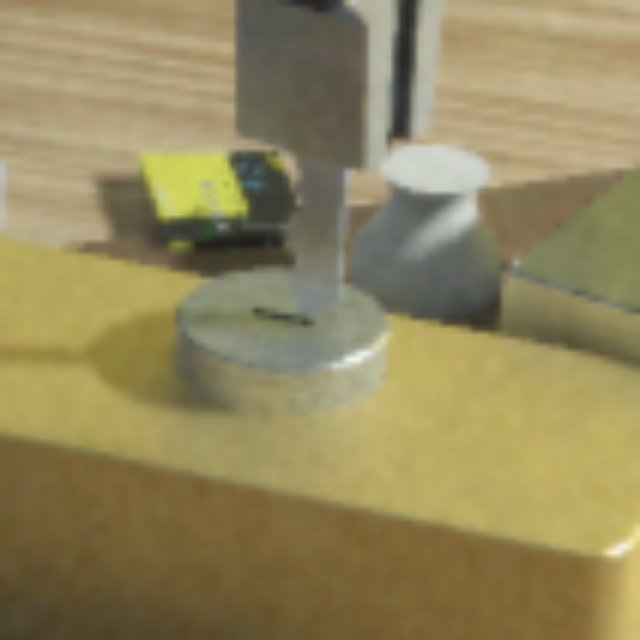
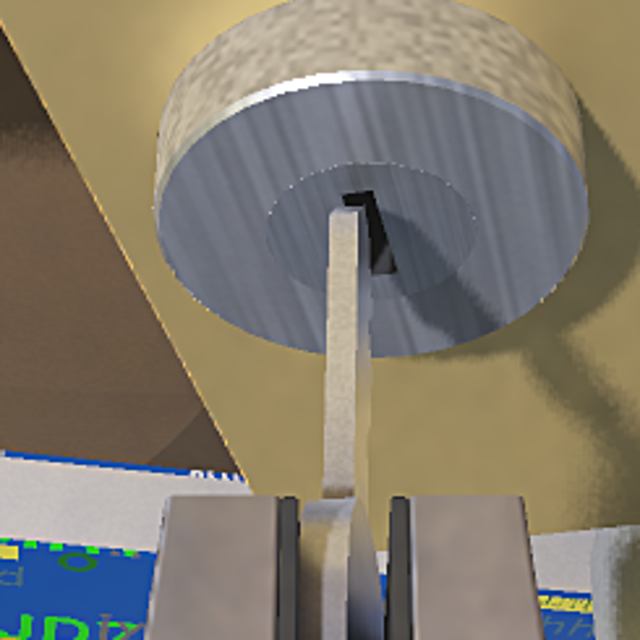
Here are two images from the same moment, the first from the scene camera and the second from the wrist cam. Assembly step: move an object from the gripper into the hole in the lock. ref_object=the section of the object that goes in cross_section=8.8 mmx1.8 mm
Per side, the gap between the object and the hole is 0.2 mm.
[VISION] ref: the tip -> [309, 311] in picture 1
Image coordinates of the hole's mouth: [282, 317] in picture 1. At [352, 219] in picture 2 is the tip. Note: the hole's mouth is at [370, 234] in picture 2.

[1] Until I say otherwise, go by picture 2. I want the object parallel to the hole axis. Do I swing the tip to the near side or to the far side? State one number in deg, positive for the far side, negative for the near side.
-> 1

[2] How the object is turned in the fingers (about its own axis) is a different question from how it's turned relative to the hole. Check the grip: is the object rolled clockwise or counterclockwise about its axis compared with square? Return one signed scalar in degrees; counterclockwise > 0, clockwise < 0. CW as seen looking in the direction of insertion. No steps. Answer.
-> 7

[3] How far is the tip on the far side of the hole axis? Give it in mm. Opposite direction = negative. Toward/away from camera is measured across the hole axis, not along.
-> -3.5

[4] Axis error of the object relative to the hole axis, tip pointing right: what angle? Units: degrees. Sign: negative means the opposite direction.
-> 1

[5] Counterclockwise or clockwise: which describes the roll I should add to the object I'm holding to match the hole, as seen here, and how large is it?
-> Counterclockwise, 5°.

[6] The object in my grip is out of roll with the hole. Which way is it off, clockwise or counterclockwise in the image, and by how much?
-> Clockwise, by 5°.

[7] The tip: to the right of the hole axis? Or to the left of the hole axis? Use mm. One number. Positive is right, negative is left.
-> -1.2
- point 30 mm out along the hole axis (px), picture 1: [297, 126]
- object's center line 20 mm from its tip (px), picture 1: [317, 182]
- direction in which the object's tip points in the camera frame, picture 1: [-0.08, 0.95, 0.30]
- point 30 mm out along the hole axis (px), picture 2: [372, 617]
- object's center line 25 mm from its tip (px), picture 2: [347, 545]
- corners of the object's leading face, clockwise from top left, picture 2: [336, 207], [364, 205], [368, 230], [342, 232]
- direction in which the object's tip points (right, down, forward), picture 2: [0.02, -0.89, 0.45]
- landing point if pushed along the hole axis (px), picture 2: [353, 201]
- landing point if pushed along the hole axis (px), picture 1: [308, 321]

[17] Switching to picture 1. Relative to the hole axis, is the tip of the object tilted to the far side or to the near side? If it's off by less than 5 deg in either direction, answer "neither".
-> neither
